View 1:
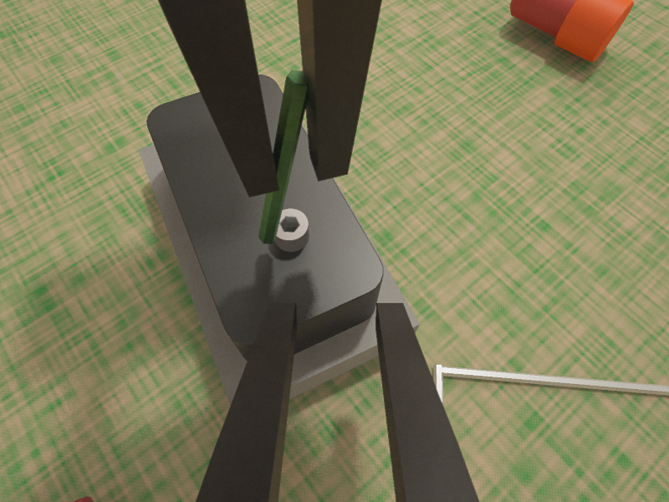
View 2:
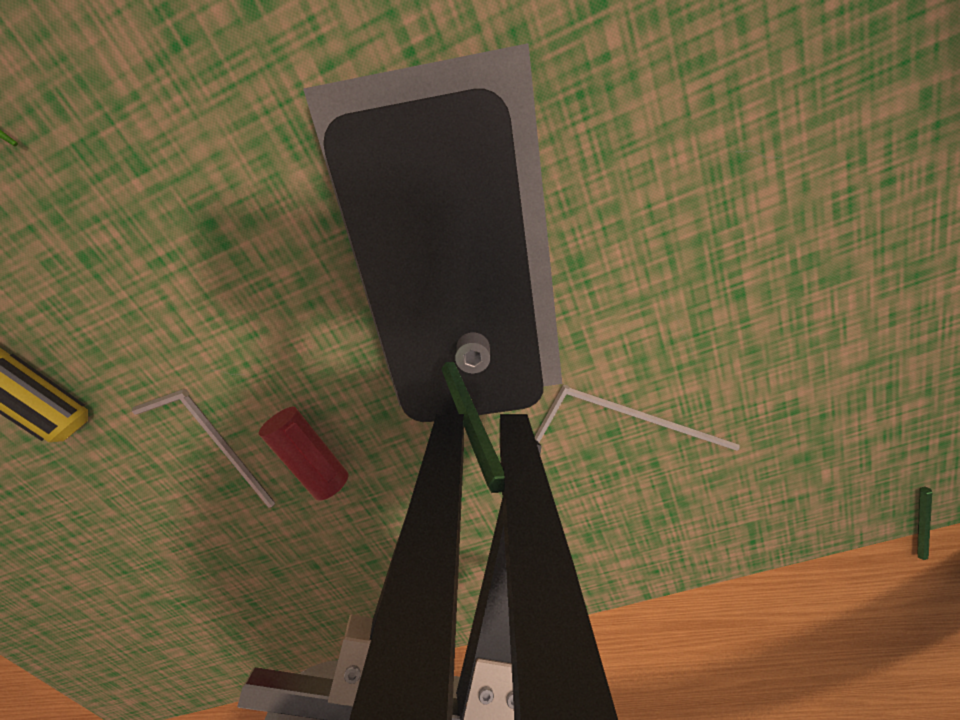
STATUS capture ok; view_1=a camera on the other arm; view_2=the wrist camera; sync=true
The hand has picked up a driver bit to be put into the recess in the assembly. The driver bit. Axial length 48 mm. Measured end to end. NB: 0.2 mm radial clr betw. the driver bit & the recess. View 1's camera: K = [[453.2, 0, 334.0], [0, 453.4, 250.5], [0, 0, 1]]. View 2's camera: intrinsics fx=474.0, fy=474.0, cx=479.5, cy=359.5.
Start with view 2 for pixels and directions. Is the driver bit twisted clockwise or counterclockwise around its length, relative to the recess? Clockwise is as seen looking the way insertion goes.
counterclockwise
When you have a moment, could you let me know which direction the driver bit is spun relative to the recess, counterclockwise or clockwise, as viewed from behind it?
Counterclockwise
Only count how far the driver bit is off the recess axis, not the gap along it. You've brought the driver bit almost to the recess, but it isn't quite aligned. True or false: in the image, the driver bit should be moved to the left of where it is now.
False
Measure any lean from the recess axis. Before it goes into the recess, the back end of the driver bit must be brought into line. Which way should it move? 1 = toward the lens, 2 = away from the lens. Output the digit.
2
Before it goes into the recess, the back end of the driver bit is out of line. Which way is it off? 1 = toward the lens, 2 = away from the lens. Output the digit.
1
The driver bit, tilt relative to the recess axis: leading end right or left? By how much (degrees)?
14° left
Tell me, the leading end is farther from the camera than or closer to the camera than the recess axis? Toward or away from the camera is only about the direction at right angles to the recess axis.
farther
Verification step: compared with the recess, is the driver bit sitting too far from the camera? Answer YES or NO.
YES
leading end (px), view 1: [267, 237]
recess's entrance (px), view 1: [289, 224]
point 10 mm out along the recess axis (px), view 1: [286, 202]
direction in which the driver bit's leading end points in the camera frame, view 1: [-0.23, 0.53, 0.81]
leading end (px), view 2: [449, 368]
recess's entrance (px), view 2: [472, 358]
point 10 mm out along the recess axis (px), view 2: [472, 377]
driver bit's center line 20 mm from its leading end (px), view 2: [465, 406]
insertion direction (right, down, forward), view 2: [0.00, -0.48, 0.87]
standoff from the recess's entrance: 0.6 mm
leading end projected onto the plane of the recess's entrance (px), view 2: [449, 366]
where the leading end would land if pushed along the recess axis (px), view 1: [267, 239]
